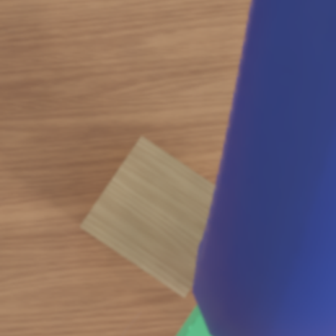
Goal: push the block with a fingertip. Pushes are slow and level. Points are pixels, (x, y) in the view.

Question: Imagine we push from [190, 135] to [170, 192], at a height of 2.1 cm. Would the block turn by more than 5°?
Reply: No.
